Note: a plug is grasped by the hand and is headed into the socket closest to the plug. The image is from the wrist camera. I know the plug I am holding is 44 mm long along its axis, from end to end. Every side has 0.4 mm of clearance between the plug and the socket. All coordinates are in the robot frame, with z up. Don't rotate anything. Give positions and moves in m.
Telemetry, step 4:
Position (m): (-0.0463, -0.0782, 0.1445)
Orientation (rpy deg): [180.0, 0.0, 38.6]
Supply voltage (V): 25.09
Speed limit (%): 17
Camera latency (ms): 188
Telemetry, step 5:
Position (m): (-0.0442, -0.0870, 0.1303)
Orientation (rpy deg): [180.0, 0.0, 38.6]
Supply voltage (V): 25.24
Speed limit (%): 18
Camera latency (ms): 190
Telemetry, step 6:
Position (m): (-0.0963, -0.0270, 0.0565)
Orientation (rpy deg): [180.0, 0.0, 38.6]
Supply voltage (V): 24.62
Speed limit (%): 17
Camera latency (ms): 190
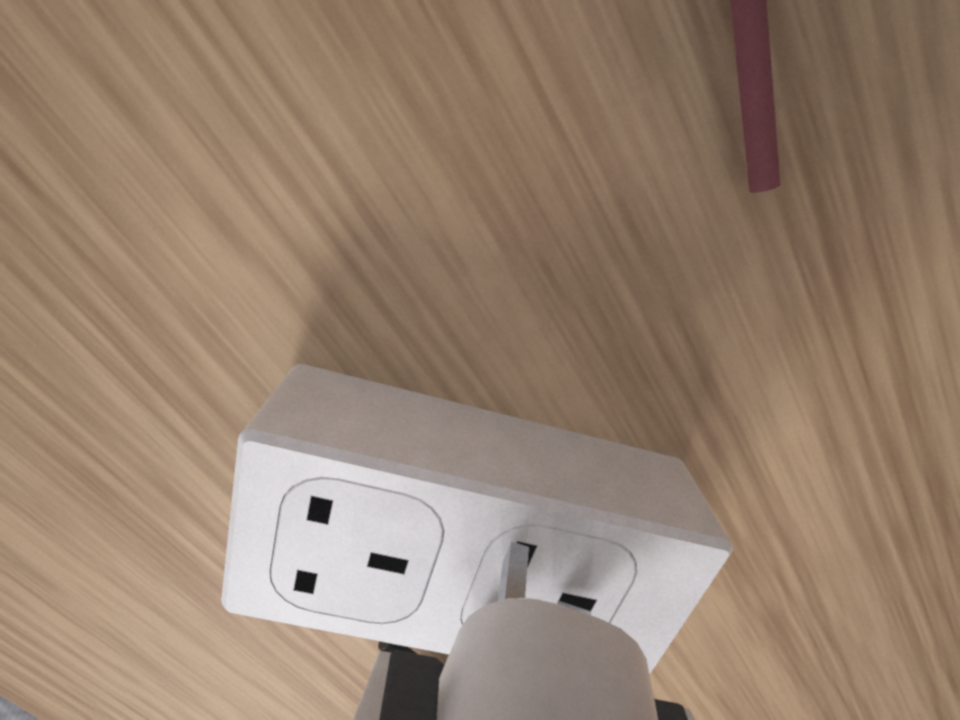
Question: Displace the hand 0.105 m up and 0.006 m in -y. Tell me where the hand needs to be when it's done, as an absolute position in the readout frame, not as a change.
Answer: (-0.0963, -0.0330, 0.1615)
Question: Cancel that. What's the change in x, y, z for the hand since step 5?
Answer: (-0.0521, 0.0600, -0.0738)
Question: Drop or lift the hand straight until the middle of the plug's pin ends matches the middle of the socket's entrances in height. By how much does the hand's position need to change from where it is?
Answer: (0.0000, 0.0000, -0.0017)
